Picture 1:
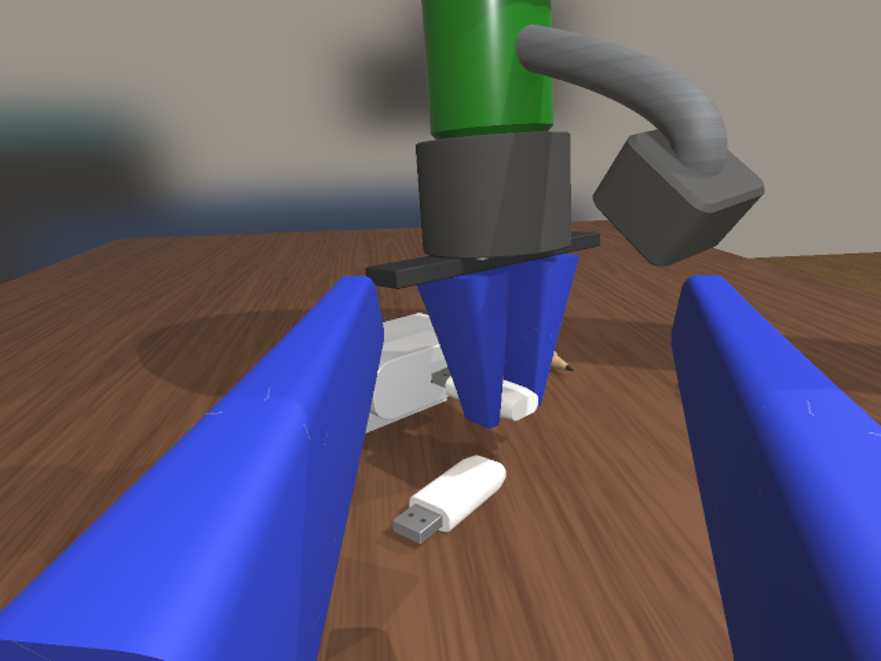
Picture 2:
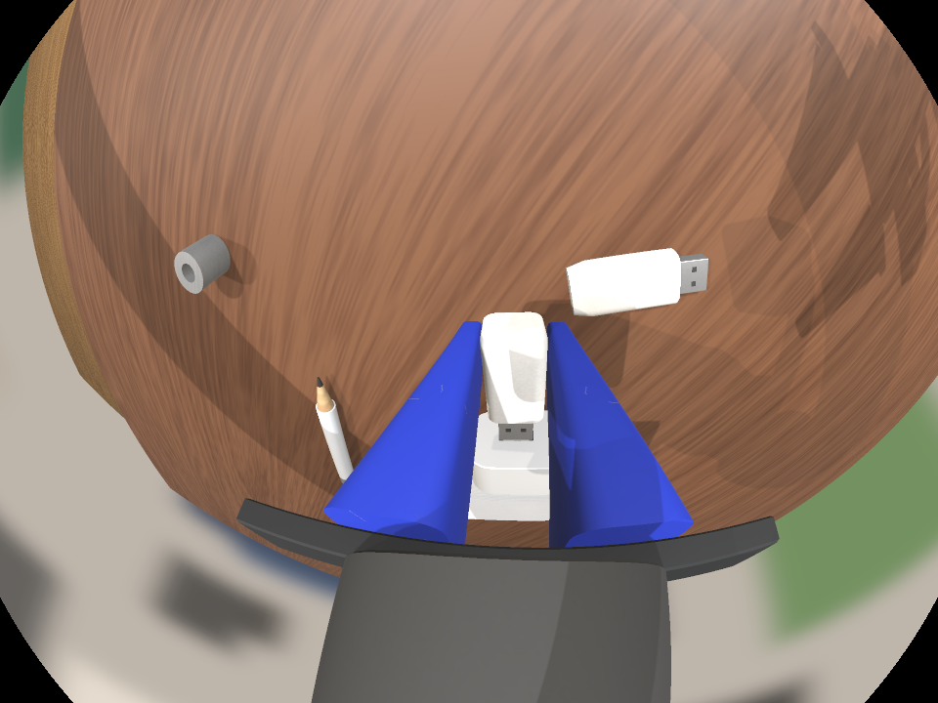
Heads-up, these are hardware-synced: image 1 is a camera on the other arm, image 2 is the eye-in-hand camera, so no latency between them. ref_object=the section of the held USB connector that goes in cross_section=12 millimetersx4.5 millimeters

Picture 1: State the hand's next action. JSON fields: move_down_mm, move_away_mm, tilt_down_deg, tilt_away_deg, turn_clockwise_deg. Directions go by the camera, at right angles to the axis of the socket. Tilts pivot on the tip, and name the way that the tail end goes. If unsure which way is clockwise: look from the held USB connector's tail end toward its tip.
{"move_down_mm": 0.0, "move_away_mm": 0.0, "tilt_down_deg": 0, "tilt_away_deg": 0, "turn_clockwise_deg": 0}
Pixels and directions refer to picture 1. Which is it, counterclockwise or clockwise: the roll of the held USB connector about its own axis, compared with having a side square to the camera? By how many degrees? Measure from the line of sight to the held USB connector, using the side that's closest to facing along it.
31° counterclockwise
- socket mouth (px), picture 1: (441, 374)
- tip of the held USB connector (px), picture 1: (441, 374)
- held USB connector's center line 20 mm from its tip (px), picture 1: (473, 386)
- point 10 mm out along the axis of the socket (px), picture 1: (456, 380)
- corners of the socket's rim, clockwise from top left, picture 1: (430, 373), (451, 365), (451, 376), (431, 383)
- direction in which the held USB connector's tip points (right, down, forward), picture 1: [-0.68, -0.21, 0.71]
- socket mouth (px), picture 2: (516, 435)
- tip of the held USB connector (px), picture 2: (516, 435)
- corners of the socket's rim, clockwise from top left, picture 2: (499, 429), (533, 429), (533, 441), (498, 440)
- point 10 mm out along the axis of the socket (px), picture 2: (515, 417)
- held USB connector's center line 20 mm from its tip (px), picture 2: (515, 397)
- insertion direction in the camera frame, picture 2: [0.11, 0.79, 0.60]
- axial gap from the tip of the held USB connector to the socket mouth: 0.2 mm
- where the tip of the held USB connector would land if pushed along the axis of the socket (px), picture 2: (516, 435)
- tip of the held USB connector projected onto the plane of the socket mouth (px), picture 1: (441, 374)
